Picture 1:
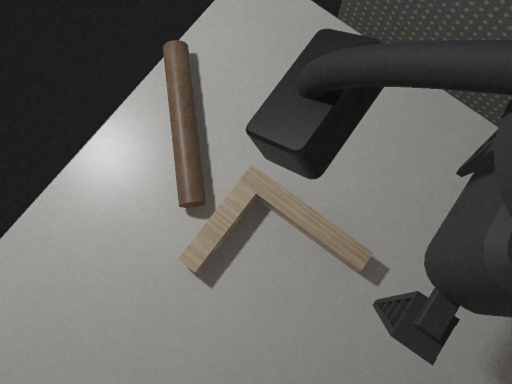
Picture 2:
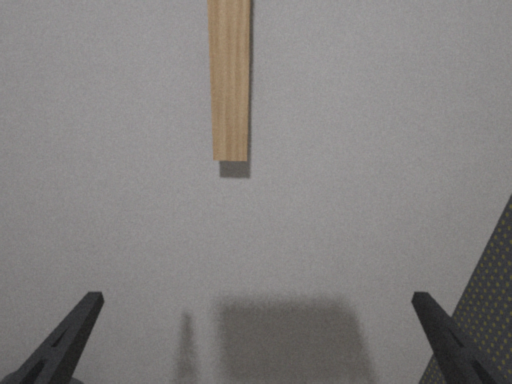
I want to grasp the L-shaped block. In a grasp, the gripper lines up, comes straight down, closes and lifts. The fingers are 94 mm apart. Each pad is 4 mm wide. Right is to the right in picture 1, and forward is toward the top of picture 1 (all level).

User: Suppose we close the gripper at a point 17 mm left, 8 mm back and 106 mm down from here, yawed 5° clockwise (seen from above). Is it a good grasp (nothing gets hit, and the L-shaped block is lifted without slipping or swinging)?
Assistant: Yes.
